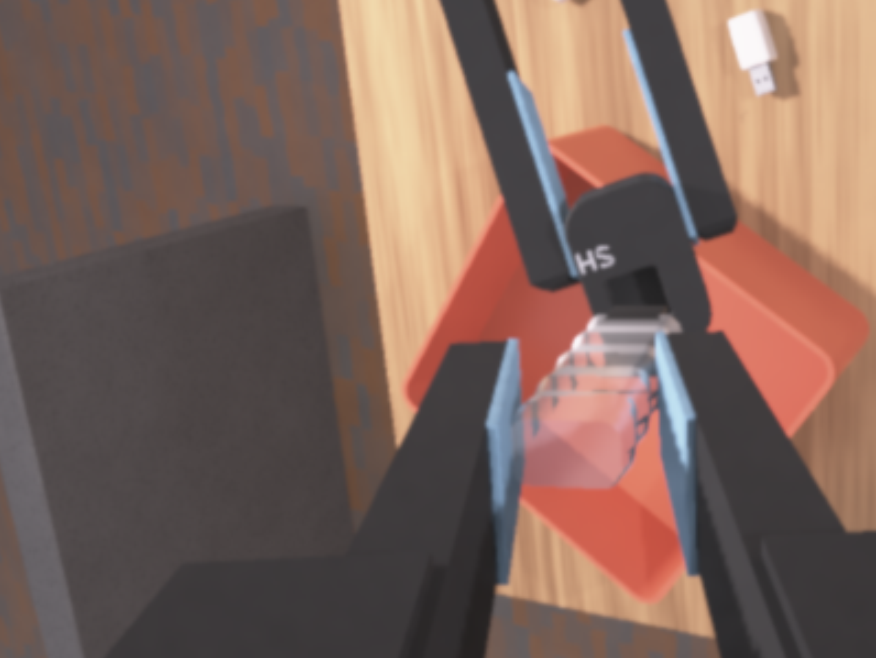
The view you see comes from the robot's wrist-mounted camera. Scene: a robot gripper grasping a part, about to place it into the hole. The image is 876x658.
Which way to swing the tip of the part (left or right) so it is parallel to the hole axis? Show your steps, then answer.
Tip at (641, 332)
50 mm back along its center line: (574, 437)
If it were straight, that would be at (636, 427)
The difference has a component of 62.5 px left
At about 8.09 px/mm, that's 62.5 / 8.09 = 7.7 mm
Its tail end leans asin(7.7 / 50) = 9° that way, so its tip points right
=> Left
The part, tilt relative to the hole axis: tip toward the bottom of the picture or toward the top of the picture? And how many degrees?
Up, 2°
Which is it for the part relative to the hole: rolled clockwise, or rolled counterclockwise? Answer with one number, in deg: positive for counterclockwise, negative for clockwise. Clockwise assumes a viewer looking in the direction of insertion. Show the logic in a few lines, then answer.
Across its tip, its midline runs from (615, 332) to (667, 332)
Matched to the hole, that would run from (616, 339) to (665, 325)
So it's rolled about 17° clockwise
=> -17
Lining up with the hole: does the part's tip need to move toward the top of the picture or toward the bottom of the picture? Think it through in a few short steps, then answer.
Tip at (641, 332), hole at (638, 298)
Gap along the axis ≈ 19.3 mm
Pushed straight in, it lands at (642, 307)
Its miss has a component of 9.4 px toward the bottom of the picture
Scale that way ≈ 5.29 px/mm
Offset = 9.4 / 5.29 = 1.8 mm
=> Up
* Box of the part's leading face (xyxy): [614, 306, 668, 357]
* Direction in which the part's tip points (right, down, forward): [0.21, -0.27, 0.94]
